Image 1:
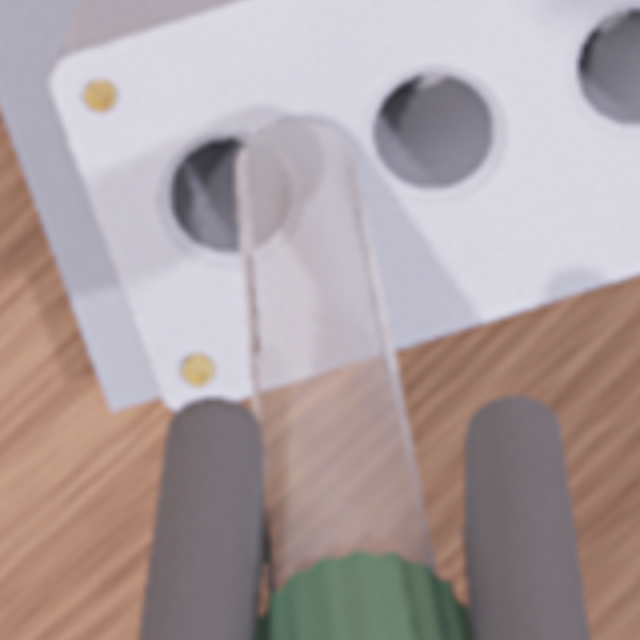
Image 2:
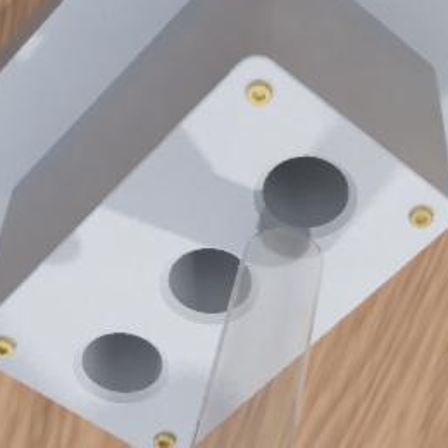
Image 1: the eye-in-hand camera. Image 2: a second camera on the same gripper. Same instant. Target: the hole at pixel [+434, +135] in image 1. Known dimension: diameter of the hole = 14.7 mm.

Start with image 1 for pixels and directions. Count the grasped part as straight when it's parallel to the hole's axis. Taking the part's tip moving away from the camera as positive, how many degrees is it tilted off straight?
-7°
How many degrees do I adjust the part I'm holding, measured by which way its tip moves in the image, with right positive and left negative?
2°
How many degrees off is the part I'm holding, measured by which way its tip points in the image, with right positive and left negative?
-2°
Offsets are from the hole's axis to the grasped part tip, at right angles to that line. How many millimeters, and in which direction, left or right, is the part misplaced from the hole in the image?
17 mm, left
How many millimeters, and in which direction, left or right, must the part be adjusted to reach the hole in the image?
17 mm, right
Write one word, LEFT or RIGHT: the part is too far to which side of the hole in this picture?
LEFT
